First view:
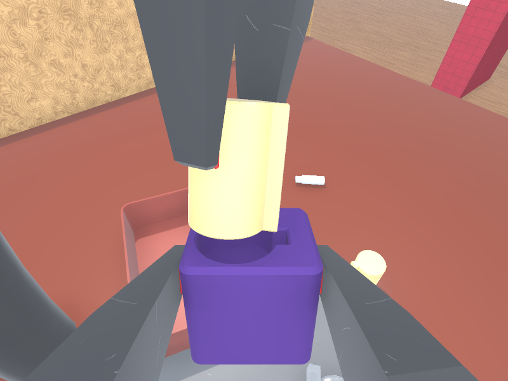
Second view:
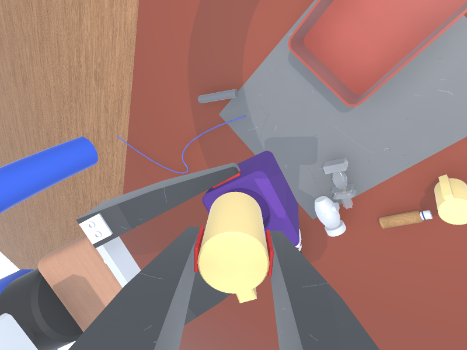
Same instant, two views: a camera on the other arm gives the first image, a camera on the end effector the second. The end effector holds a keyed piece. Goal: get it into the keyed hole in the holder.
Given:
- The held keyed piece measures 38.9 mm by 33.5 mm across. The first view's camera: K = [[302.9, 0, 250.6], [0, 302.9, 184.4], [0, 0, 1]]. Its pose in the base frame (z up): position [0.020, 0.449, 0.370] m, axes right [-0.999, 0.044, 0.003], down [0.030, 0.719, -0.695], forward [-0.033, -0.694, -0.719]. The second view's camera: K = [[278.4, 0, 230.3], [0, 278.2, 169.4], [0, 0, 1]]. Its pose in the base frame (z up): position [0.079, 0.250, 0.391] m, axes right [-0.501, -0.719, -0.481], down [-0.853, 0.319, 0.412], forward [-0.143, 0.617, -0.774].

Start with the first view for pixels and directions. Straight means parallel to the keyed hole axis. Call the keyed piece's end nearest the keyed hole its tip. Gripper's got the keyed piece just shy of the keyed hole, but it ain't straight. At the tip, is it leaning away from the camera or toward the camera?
Toward
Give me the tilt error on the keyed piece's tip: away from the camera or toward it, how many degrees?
Toward the camera, 9°
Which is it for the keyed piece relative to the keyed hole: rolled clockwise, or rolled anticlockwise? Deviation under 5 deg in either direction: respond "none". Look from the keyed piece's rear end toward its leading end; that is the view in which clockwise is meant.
Clockwise
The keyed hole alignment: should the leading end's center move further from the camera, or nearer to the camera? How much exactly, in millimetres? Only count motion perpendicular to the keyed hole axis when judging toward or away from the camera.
1.0 mm further
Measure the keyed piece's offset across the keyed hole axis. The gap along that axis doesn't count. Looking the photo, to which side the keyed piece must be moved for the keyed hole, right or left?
Right
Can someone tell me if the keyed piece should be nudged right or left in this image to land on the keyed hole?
It should be nudged right.
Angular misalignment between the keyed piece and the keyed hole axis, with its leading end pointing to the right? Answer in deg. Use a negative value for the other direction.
-4
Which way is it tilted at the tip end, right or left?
left
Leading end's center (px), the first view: [227, 222]
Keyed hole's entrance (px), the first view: [236, 235]
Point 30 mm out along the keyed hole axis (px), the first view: [234, 175]
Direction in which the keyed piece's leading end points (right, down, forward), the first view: [-0.07, 0.95, 0.30]
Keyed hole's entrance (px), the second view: [242, 214]
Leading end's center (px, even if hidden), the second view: [235, 215]
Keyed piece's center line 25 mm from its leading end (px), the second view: [234, 235]
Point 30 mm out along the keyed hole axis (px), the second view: [233, 237]
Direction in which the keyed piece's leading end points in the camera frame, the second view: [0.04, -0.28, 0.96]
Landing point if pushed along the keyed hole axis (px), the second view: [237, 210]
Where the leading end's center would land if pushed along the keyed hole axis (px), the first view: [227, 237]
